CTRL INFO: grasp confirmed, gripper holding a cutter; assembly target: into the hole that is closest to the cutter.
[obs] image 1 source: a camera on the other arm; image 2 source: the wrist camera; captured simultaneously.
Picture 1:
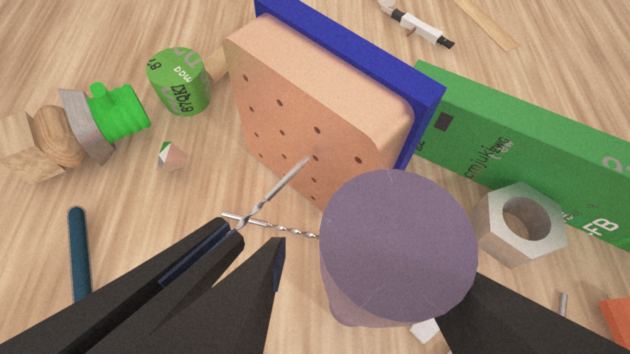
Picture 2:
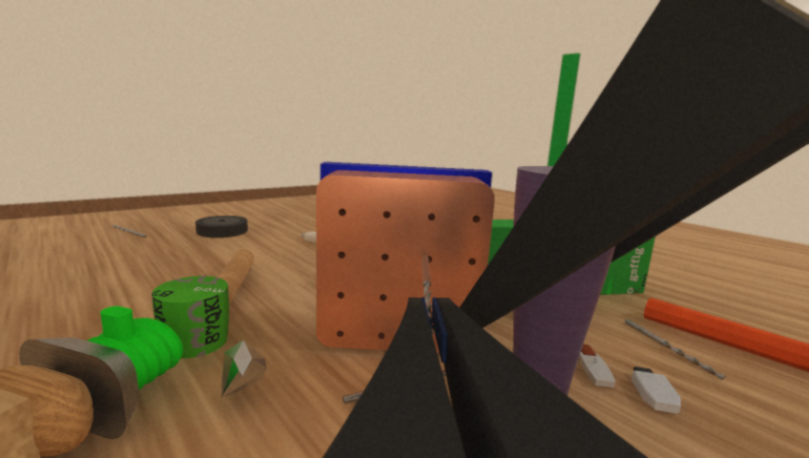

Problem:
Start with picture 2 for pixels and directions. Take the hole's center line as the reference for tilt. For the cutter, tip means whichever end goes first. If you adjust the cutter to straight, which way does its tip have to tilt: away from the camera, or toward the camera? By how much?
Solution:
Away from the camera, 6 degrees

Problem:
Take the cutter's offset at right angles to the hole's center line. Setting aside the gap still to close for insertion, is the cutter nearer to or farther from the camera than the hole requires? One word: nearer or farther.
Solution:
nearer

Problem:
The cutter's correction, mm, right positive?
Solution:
1.5 mm

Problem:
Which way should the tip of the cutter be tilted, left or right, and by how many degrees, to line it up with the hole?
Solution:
Left, 2 degrees

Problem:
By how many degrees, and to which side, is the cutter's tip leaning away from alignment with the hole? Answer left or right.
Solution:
2 degrees, right

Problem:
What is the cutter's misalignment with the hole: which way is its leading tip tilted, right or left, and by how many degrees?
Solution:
Right, 2 degrees
